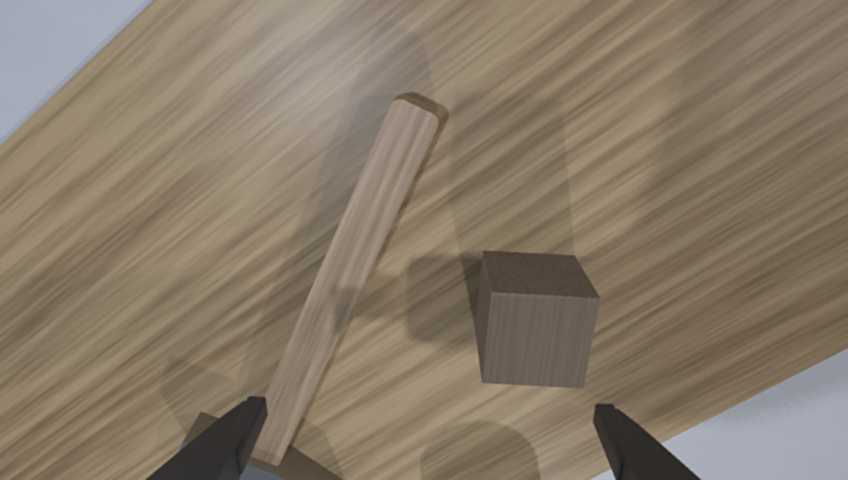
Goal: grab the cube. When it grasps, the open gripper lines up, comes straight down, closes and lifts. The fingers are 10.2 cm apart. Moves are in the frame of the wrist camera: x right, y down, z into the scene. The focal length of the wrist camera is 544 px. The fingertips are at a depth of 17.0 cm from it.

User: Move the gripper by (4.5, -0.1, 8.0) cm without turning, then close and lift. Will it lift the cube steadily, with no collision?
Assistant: Yes
